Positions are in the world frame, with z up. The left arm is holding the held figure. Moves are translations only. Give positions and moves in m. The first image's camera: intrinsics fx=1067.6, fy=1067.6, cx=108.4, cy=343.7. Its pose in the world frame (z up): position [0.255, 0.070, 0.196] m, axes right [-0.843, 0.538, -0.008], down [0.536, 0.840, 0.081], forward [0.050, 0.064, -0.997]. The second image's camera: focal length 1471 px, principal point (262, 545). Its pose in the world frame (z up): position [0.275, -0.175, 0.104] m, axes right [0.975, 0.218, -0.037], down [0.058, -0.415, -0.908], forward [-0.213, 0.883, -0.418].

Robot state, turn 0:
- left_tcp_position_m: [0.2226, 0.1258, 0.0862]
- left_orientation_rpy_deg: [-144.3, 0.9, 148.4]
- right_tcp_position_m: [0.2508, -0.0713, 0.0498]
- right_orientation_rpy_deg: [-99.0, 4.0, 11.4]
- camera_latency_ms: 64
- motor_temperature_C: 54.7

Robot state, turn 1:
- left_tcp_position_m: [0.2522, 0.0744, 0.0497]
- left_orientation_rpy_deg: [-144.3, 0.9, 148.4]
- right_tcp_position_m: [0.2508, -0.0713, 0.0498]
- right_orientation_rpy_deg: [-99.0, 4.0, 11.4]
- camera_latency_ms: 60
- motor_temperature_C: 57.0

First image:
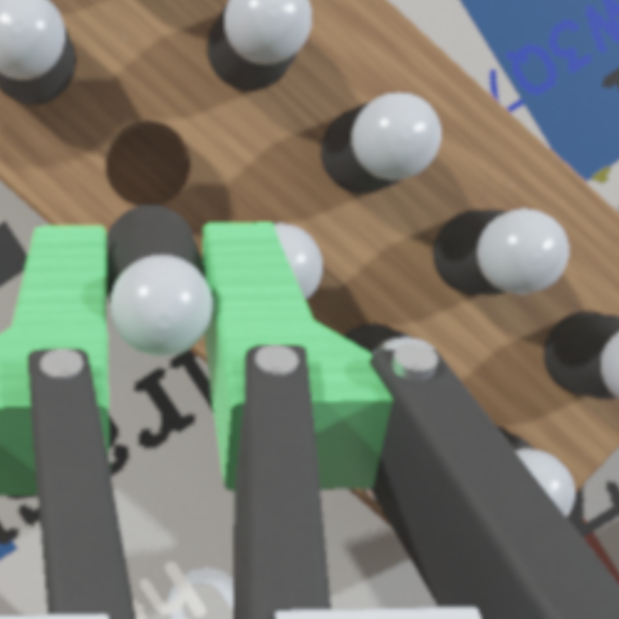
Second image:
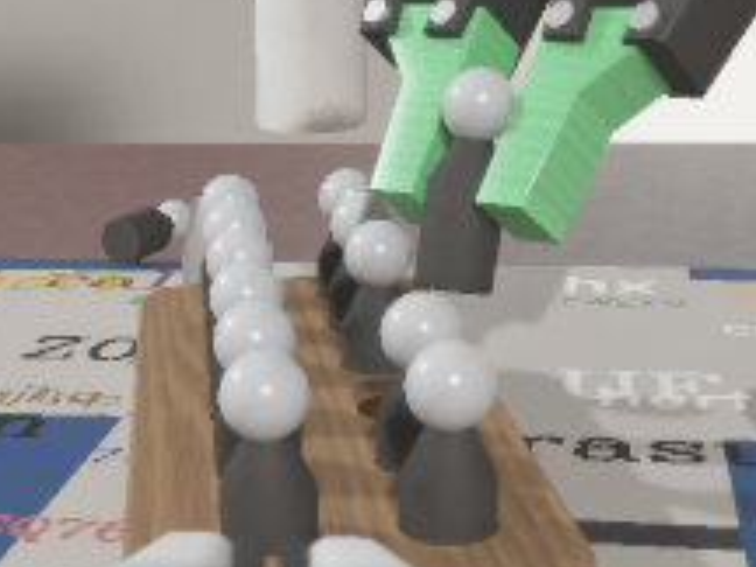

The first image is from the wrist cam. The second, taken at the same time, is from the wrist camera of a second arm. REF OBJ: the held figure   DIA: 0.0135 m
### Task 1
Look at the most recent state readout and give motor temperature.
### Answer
57.0 C
